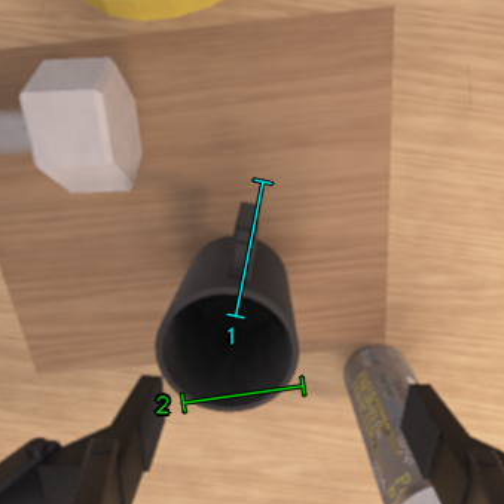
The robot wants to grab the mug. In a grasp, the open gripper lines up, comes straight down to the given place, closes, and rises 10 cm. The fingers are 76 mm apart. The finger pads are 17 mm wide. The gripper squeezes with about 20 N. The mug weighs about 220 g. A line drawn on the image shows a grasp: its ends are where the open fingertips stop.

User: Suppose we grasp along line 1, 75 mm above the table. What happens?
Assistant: It's held firmly, and lifts cleanly.
